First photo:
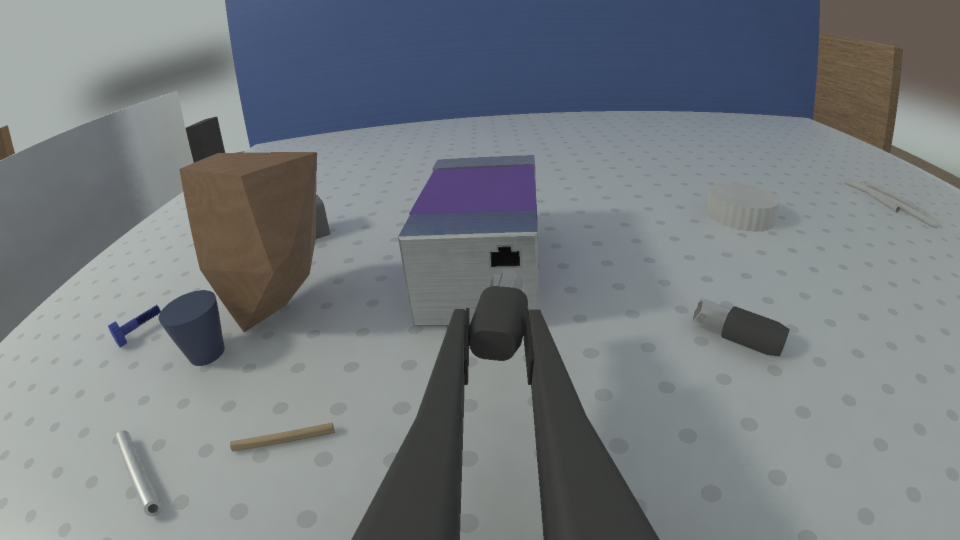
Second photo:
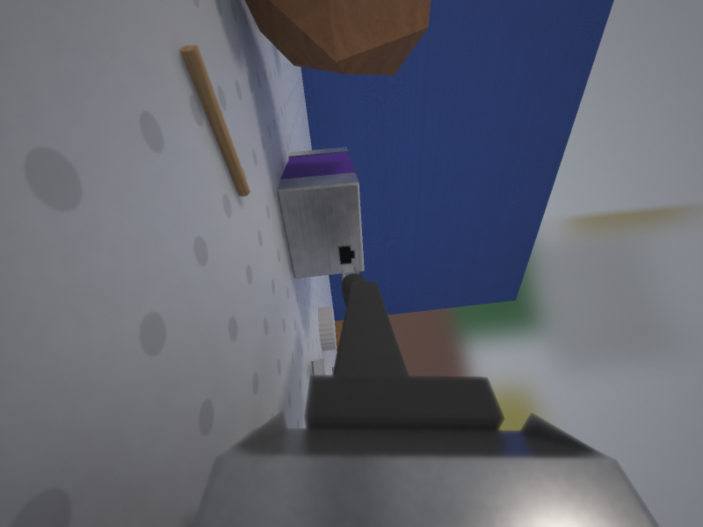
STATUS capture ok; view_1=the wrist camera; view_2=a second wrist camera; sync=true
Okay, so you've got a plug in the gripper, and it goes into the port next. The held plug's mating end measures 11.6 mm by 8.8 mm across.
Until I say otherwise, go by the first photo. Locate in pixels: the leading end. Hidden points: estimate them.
(508, 283)
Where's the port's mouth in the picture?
(505, 259)
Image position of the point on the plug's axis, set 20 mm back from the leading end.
(502, 308)
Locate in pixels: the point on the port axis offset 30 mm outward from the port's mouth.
(502, 298)
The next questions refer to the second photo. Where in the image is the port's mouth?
(345, 255)
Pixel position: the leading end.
(348, 274)
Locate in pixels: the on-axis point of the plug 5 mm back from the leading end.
(349, 278)
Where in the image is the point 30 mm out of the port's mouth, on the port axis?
(349, 281)
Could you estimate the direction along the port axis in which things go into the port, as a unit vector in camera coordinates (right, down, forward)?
[-0.09, -0.50, 0.86]
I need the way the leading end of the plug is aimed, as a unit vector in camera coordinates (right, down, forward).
[-0.19, -0.42, 0.89]
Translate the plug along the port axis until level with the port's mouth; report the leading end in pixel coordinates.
(345, 258)
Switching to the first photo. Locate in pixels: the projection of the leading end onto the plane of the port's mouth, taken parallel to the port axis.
(510, 258)
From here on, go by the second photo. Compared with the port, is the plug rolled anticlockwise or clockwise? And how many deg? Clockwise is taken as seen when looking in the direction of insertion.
Clockwise, 4.5°
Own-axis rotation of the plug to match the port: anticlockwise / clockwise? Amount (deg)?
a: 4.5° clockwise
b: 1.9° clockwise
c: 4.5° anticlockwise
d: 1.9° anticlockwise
c
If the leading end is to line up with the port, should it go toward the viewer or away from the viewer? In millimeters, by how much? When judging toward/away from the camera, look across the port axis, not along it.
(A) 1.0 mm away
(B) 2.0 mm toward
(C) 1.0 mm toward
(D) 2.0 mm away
B
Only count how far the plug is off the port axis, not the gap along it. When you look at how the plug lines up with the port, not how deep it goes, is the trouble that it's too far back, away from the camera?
Yes
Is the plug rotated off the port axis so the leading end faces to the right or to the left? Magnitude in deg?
Left, 6.3°
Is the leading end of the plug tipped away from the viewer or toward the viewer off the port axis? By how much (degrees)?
Away, 4.1°
